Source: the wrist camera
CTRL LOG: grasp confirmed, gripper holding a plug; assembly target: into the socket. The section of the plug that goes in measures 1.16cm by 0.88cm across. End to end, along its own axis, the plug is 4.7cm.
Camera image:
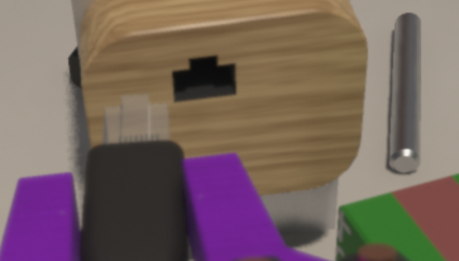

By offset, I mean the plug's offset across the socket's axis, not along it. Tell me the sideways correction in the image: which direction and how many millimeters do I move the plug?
Right, 13.5 mm

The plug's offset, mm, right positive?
-13.5 mm

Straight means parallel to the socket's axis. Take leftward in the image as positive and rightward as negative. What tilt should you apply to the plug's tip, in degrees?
5°

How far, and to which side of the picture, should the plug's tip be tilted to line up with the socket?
5° to the left

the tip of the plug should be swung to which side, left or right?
left
